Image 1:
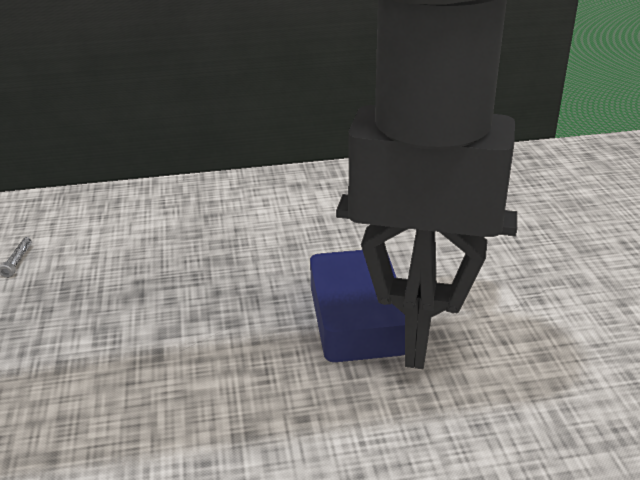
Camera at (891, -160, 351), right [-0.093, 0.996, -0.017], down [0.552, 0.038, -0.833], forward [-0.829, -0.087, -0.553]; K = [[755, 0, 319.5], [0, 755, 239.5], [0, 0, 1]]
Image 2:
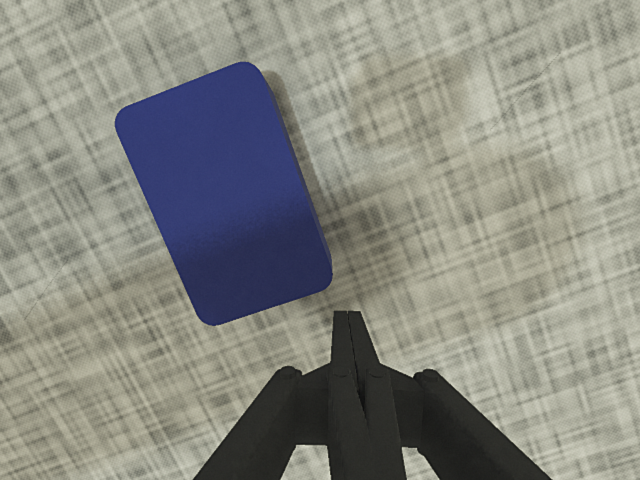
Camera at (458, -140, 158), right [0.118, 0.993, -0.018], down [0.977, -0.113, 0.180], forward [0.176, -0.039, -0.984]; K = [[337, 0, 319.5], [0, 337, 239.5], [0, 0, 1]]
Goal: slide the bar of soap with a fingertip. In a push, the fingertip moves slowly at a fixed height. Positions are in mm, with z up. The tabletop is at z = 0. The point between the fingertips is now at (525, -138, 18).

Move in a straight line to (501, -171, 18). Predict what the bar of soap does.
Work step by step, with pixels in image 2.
The push goes from (346, 329) to (266, 285).
In image 2, it goes mostly left.
The center of mass is at (236, 200).
The push's line passes below the center of mass.
Pushing left, below the center of mass, turns it clockwise.
Answer: It slides, and turns clockwise by about 10° (seen from above).
